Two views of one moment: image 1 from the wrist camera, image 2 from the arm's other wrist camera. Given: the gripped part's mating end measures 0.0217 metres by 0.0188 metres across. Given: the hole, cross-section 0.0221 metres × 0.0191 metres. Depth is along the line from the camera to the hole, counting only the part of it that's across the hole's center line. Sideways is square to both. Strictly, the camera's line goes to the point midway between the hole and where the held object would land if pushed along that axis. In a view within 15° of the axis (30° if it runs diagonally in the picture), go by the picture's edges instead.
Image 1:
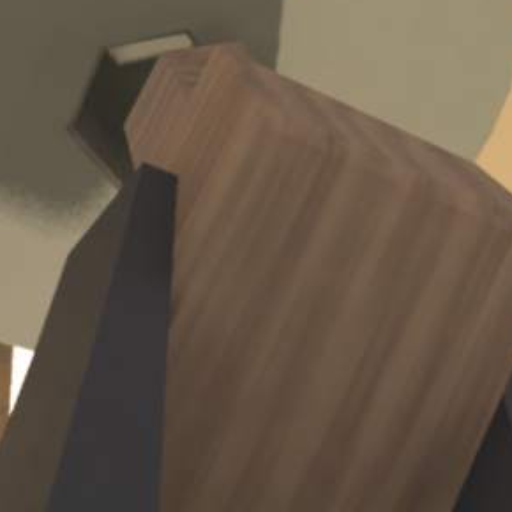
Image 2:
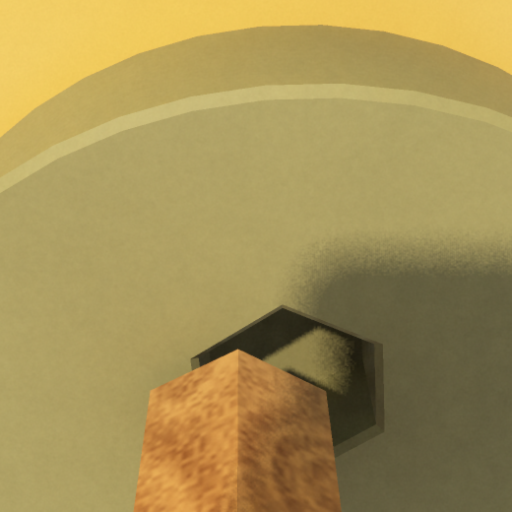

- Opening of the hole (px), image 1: (154, 110)
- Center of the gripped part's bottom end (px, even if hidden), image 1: (202, 110)
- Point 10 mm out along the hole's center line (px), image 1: (165, 144)
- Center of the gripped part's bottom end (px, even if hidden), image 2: (238, 424)
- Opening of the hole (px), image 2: (289, 396)
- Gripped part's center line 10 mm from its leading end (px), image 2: (237, 488)
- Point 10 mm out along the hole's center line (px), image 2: (295, 457)
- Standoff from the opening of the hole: 1.3 mm
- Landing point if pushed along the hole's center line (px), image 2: (238, 416)
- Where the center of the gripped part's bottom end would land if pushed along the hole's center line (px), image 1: (200, 107)
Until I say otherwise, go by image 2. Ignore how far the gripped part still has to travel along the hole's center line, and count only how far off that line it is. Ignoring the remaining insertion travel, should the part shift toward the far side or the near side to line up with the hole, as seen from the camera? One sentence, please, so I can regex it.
It should shift toward the near side.
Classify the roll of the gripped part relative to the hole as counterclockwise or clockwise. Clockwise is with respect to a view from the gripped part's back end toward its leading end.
Clockwise
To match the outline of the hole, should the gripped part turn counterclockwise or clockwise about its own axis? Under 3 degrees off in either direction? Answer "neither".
Counterclockwise
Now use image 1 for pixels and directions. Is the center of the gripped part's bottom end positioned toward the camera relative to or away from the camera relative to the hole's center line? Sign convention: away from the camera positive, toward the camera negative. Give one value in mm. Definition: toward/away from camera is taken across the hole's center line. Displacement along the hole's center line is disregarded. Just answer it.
2.5
